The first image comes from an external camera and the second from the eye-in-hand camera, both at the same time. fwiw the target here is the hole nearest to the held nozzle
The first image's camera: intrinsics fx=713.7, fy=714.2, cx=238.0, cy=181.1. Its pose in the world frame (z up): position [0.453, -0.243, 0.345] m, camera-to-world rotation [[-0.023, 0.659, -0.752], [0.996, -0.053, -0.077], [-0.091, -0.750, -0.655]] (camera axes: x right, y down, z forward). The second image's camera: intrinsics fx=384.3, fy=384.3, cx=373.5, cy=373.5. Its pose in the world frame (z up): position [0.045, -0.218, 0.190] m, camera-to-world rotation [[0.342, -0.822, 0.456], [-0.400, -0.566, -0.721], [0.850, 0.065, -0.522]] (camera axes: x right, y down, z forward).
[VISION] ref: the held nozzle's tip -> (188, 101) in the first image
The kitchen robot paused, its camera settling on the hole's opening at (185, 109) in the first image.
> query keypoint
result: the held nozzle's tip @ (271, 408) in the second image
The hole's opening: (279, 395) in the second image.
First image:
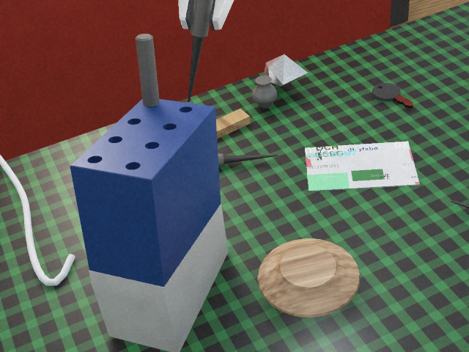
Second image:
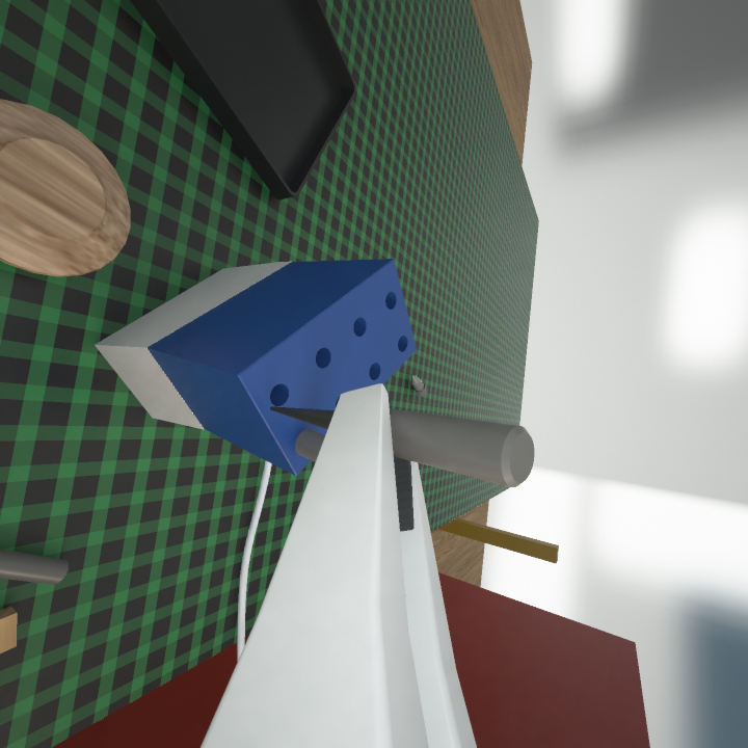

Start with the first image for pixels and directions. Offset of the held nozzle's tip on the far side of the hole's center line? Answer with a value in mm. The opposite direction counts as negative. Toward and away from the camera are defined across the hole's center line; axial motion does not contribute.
+5.8
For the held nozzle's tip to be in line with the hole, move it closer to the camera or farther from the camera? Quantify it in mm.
Closer, 5.8 mm
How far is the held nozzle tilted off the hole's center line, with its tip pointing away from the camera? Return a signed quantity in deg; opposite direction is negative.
+3
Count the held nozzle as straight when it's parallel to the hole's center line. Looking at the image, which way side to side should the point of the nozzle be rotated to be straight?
Right
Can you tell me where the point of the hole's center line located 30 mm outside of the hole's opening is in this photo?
(182, 64)
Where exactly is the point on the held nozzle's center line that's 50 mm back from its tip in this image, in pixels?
(199, 27)
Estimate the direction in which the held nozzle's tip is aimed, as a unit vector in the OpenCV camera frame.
[-0.17, 0.82, 0.55]
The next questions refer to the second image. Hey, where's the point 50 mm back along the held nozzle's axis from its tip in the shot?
(366, 427)
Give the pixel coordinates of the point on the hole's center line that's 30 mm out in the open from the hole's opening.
(339, 414)
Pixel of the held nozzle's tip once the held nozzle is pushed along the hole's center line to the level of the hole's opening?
(267, 407)
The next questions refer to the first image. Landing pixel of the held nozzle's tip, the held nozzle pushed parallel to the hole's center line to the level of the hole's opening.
(189, 105)
